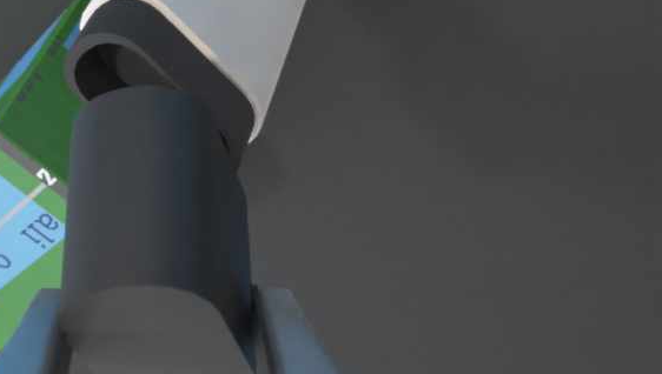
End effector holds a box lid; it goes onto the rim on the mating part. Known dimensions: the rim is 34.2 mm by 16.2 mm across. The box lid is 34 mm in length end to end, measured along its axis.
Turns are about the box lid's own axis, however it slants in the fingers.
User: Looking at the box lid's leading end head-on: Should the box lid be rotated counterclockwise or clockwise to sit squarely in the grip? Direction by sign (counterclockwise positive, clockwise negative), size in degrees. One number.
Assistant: 18
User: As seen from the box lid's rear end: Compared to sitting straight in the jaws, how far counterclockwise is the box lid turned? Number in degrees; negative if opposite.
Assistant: 18
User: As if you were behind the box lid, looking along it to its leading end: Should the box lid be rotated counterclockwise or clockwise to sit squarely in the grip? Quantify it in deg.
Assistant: 18° clockwise
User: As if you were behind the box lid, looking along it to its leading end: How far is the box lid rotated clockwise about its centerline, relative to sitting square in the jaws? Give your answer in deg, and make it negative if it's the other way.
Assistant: -18
